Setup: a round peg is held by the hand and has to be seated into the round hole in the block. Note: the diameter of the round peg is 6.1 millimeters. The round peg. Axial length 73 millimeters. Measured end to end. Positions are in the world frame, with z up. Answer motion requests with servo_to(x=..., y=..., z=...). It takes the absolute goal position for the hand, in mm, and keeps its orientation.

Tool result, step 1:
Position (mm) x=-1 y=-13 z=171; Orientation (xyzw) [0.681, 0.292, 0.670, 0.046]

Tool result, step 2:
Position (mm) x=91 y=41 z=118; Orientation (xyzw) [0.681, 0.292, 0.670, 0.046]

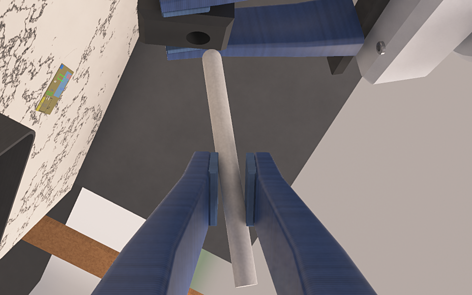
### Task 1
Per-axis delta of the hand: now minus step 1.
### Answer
x=92 y=54 z=-53

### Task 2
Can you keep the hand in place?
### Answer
servo_to(x=91, y=41, z=118)
